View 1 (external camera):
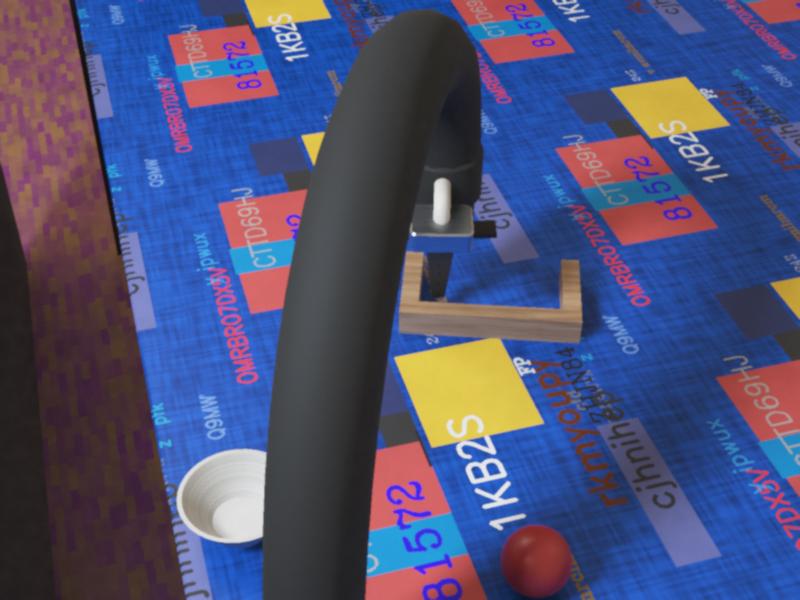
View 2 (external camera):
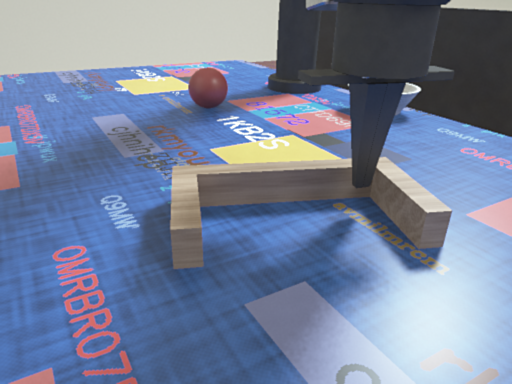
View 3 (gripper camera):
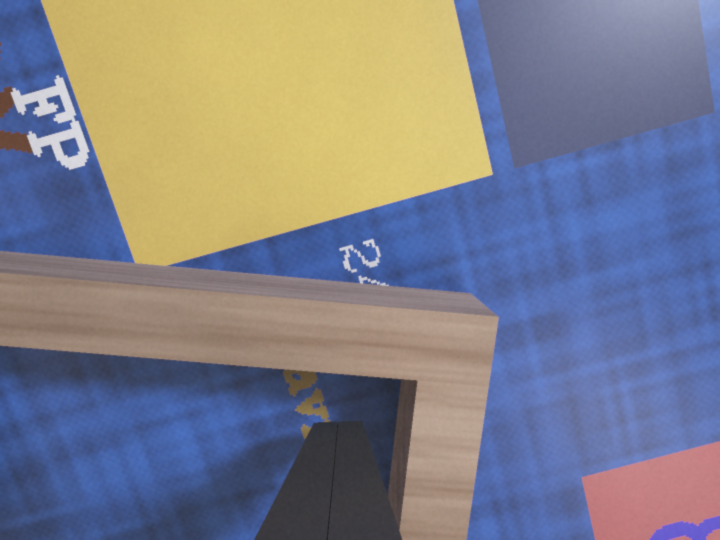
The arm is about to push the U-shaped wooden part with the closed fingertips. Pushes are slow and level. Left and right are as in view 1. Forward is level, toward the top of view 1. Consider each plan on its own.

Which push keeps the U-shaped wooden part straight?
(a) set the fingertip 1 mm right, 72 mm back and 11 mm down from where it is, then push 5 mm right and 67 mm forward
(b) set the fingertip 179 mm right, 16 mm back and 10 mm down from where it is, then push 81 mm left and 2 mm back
(b)

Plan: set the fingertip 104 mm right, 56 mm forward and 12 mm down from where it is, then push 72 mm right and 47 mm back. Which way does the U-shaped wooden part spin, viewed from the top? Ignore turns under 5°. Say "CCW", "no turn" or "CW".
CW

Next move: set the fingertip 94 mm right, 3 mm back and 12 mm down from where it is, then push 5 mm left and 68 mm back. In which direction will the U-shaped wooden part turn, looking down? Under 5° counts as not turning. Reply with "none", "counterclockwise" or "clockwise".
clockwise

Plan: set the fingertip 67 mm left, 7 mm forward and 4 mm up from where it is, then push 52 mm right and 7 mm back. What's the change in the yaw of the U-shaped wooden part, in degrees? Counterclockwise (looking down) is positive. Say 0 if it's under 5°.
0

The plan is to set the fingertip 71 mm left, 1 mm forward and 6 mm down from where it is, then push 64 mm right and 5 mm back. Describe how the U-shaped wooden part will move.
It slides along with almost no turn.
